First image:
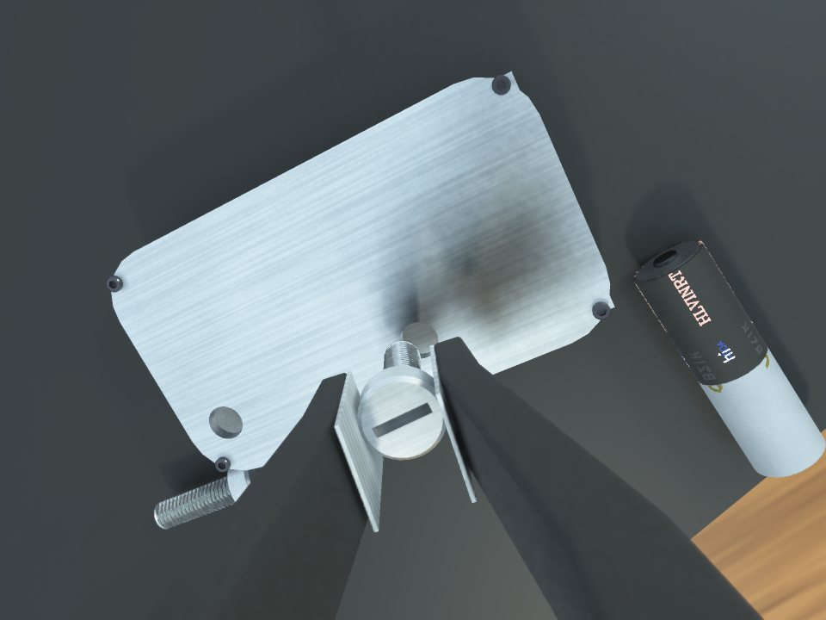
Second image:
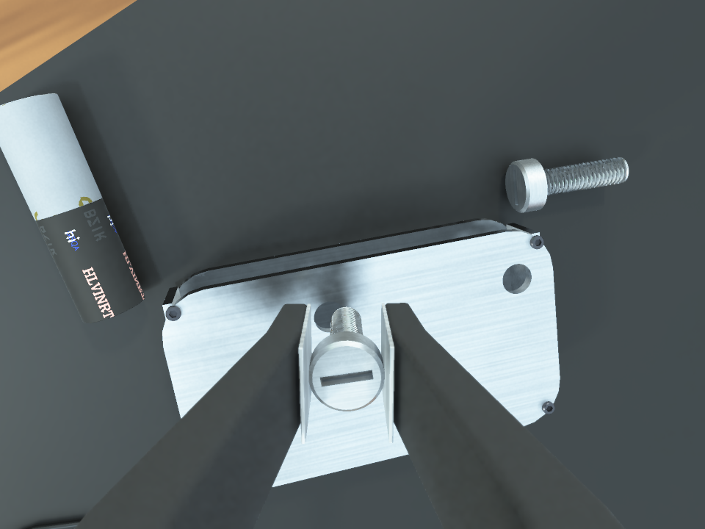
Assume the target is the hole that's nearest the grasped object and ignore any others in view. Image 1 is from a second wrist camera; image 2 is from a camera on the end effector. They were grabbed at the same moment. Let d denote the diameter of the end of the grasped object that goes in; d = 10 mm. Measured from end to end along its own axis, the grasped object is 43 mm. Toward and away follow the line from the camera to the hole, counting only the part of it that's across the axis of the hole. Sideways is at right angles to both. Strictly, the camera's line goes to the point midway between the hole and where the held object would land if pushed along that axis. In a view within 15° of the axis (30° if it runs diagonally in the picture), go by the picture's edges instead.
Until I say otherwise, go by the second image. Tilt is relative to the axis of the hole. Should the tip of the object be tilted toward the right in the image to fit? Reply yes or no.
no

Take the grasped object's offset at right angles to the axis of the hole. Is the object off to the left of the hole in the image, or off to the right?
It's off to the right.

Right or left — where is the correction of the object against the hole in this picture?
Left

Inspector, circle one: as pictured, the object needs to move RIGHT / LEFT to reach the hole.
Left
